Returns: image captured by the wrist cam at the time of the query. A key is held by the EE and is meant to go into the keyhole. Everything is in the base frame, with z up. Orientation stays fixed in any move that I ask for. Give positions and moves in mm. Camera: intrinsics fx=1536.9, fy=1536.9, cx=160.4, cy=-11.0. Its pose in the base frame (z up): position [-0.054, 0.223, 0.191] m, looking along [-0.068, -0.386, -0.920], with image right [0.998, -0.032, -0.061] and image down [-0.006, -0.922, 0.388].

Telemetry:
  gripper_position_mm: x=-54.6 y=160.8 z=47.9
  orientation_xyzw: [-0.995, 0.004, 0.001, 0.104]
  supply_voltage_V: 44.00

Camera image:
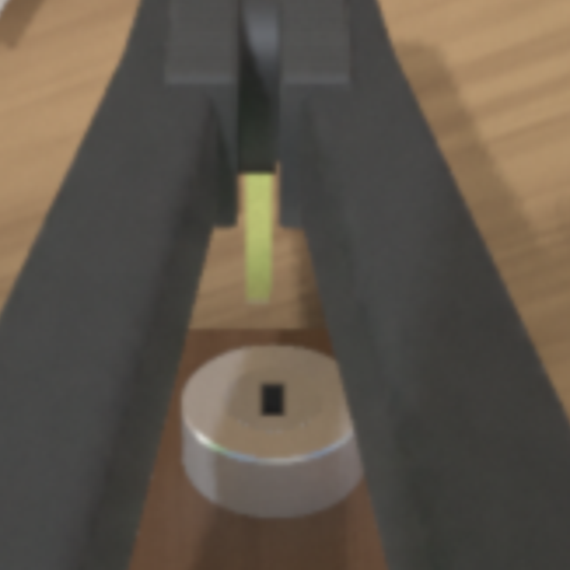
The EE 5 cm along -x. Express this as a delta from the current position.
x=-50.0 y=0.0 z=0.0
